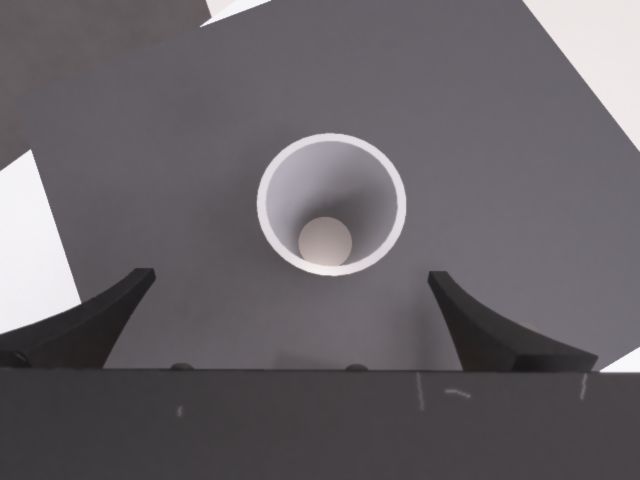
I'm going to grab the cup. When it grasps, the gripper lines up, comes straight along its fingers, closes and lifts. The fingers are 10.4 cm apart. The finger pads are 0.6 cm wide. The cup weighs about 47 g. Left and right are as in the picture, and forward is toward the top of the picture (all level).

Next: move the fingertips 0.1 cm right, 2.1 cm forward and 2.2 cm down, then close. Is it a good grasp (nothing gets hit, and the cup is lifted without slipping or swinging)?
Yes
